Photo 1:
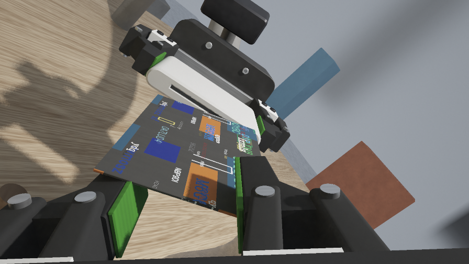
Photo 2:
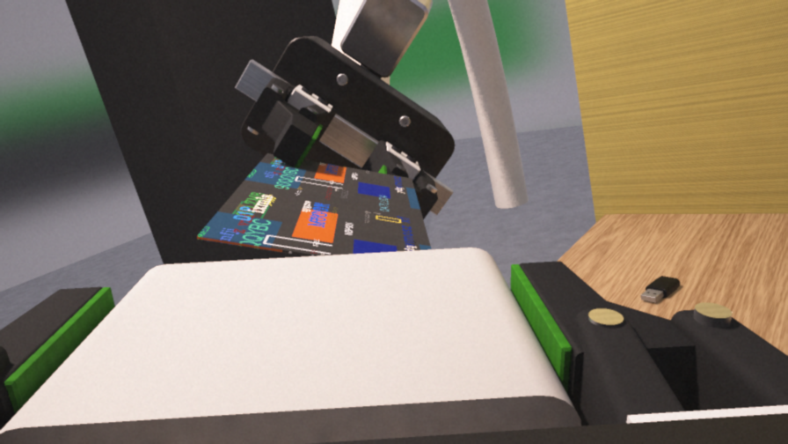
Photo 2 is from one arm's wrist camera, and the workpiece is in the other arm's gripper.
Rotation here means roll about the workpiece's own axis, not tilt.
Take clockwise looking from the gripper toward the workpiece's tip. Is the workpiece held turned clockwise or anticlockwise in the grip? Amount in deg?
Clockwise, 23 degrees
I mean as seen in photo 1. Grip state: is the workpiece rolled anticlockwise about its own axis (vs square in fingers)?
No
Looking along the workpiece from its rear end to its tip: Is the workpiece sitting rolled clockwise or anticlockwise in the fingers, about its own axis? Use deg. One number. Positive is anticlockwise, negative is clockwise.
-23
